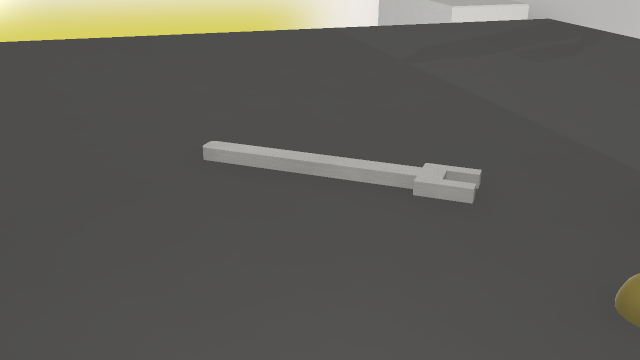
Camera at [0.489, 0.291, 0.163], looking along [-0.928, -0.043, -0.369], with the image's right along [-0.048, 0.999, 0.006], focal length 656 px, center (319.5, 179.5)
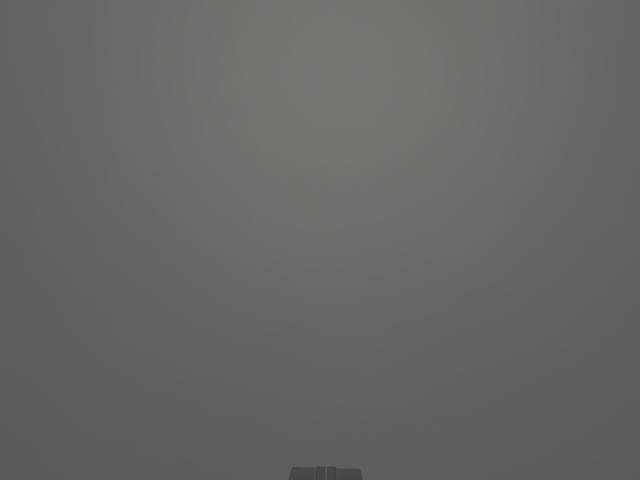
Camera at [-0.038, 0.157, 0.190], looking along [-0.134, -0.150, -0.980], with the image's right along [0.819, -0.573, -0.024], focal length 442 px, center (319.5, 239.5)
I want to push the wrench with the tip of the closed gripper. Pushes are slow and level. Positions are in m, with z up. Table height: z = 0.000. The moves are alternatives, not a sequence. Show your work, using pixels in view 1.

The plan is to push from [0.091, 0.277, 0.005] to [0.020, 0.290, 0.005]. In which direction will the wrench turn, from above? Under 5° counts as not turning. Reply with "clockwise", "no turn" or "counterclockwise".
Center of mass: [345, 168]
Path: [325, 179] to [346, 144]
Looking along the push, its line passes 0.008 m left of the center of mass.
Pushing on the left turns it clockwise.
Answer: clockwise

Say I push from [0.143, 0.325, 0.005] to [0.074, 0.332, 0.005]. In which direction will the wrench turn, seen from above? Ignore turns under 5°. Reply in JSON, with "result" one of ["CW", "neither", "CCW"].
Center of mass: [345, 168]
Path: [405, 214] to [409, 172]
Looking along the push, its line passes 0.044 m right of the center of mass.
Pushing on the right turns it counterclockwise.
Answer: {"result": "CCW"}
